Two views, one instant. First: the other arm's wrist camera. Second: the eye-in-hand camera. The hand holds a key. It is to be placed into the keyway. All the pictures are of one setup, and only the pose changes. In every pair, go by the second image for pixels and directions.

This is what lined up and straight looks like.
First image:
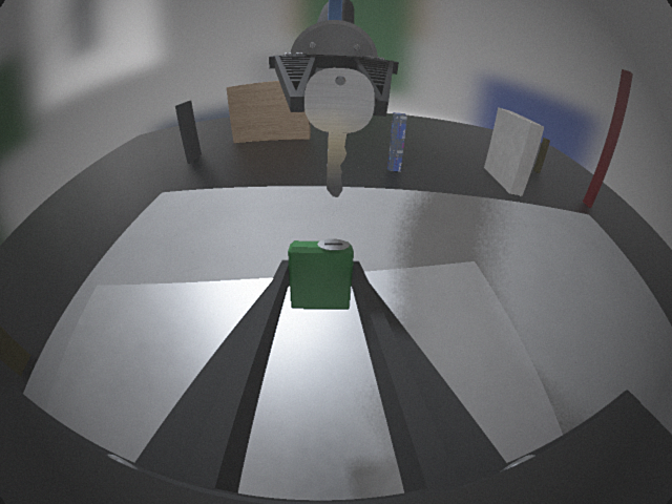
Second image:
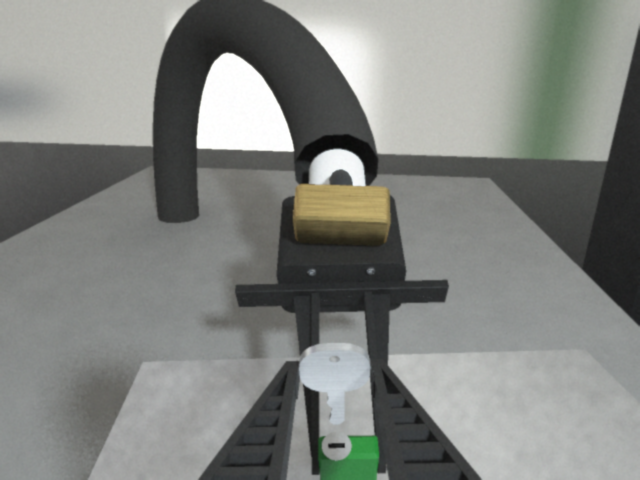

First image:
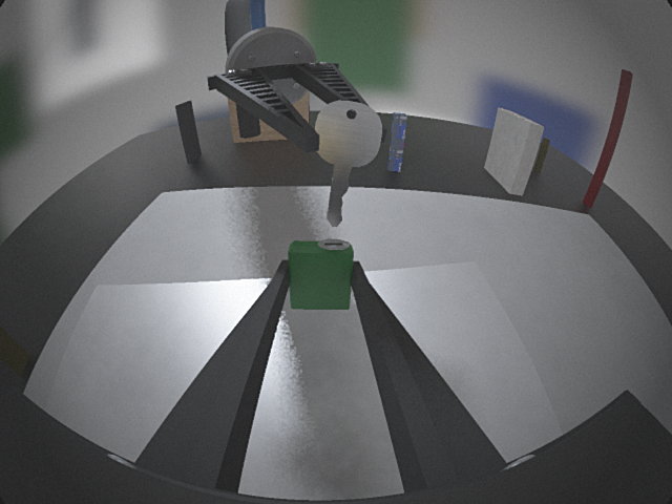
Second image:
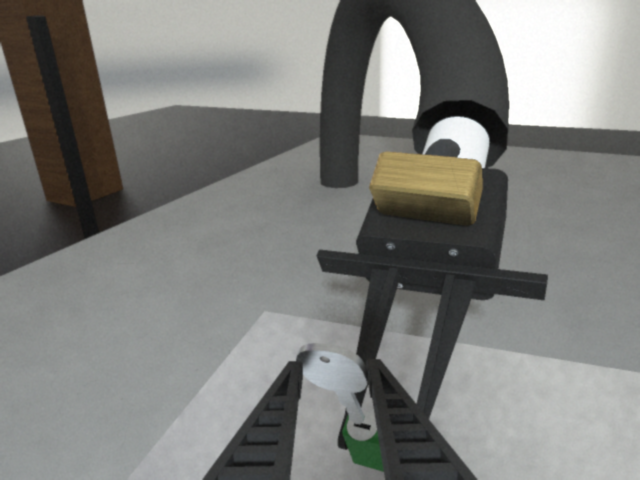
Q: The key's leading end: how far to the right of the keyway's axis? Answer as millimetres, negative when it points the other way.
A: -1.2

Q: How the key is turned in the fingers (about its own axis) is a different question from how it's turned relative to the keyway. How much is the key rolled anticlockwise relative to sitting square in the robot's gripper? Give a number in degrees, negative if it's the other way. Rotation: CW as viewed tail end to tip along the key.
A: -19

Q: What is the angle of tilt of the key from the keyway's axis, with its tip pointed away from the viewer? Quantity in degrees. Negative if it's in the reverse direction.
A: -3

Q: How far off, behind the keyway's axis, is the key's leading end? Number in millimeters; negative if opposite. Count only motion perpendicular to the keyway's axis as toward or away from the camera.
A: -1.7
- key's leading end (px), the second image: (358,421)
